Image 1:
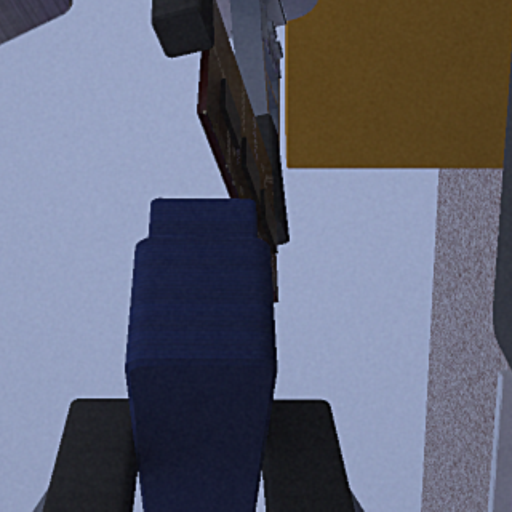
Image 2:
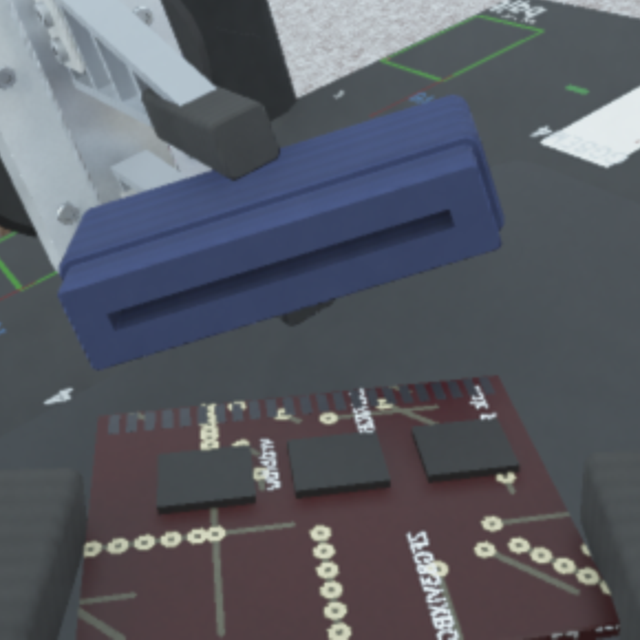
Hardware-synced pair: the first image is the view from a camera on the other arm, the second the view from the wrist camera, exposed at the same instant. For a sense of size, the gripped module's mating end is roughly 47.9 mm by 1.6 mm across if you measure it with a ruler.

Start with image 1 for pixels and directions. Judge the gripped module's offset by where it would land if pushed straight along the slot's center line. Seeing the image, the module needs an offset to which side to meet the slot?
The left
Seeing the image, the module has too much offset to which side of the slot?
The right
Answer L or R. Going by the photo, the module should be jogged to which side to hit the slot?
L
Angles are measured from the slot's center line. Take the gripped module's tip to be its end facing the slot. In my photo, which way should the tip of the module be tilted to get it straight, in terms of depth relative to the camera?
Away from the camera
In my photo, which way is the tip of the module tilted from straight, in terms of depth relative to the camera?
Toward the camera
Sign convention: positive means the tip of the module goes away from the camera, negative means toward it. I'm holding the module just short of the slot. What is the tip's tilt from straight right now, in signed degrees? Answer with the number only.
-8
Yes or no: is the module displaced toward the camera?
No
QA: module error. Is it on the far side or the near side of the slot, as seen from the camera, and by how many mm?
Far side, 1.8 mm
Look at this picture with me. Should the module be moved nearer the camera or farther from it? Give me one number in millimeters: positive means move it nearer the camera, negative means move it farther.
+1.8 mm
